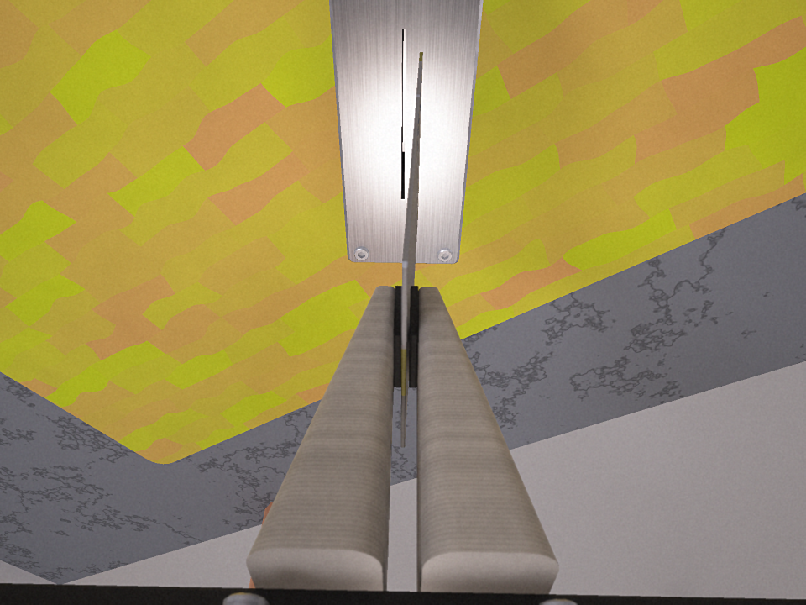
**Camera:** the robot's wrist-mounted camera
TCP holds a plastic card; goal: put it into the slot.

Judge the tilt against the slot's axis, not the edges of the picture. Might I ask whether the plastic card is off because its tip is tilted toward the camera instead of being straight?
Yes

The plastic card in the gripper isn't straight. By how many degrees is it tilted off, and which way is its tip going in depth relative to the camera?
2°, tip toward the camera

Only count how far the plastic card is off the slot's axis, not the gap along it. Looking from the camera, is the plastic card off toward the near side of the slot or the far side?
Far side

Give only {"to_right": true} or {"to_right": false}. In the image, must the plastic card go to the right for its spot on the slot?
{"to_right": false}

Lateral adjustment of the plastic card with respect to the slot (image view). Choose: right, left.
Left

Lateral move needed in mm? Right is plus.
-4.7 mm

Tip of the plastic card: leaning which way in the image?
Right
